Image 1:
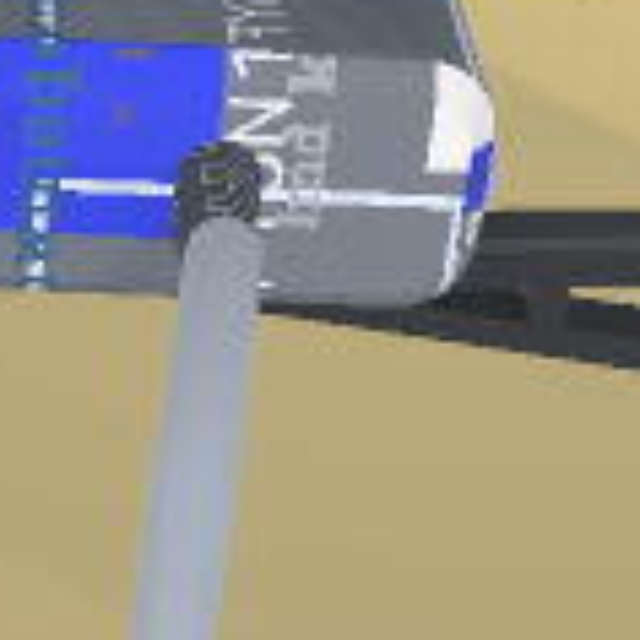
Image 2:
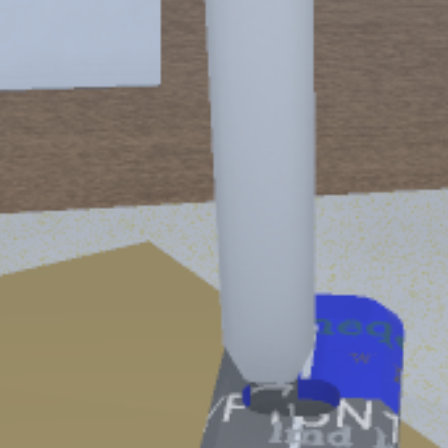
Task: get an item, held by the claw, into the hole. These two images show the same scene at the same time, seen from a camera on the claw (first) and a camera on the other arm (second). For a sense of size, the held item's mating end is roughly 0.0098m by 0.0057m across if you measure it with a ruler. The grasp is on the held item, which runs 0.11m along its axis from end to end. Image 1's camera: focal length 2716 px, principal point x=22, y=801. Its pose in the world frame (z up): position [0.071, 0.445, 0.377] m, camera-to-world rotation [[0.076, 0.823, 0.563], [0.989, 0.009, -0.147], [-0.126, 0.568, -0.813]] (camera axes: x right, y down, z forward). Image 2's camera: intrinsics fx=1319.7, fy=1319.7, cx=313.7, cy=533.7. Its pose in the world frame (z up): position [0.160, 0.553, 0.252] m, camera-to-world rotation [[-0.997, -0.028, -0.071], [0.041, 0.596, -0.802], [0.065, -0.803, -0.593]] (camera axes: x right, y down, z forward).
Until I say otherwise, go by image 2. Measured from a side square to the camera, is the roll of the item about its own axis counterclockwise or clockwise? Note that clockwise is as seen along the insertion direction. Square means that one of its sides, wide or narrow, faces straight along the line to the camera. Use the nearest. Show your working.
Across its leading end, its midline runs from x=243, y=373 to x=297, y=377
Square to the camera, that would run from x=242, y=376 to x=297, y=374
So it's rolled about 10° clockwise
Answer: clockwise
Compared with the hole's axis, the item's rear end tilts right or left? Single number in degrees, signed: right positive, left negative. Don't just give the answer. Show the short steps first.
Leading end at x=270, y=375
30 mm back along its center line: x=262, y=94
If it were straight, that would be at x=260, y=110
The difference has a component of 2.1 px right
At about 10.82 px/mm, that's 2.1 / 10.82 = 0.2 mm
Its rear end leans asin(0.2 / 30) = 0° that way
Answer: 0
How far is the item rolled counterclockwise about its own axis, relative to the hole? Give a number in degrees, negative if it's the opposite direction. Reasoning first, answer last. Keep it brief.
Across its leading end, its midline runs from x=243, y=373 to x=297, y=377
Matched to the hole, that would run from x=243, y=374 to x=297, y=376
So it's rolled about 2° clockwise
Answer: -2
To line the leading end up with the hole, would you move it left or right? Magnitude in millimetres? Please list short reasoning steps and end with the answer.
Leading end at x=270, y=375, hole at x=291, y=396
Gap along the axis ≈ 3.2 mm
Pushed straight in, it lands at x=270, y=399
Its miss has a component of 20.2 px left
Scale that way ≈ 9.19 px/mm
Offset = 20.2 / 9.19 = 2.2 mm
Answer: 2.2 mm right
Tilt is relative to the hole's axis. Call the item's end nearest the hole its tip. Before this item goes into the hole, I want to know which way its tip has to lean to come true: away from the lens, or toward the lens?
Away from the lens
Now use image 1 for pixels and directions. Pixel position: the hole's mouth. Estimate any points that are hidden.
x=215, y=206
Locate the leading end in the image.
x=224, y=251
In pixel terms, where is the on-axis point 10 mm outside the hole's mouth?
x=222, y=267
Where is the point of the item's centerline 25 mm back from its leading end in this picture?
x=200, y=419
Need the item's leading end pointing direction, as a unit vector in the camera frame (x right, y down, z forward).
[0.12, -0.62, 0.77]
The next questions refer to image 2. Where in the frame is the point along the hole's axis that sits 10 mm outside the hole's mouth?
x=289, y=319
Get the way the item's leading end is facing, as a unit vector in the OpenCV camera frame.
[0.01, 0.80, 0.60]
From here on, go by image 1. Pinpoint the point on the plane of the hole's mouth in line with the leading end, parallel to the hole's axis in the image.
x=221, y=231
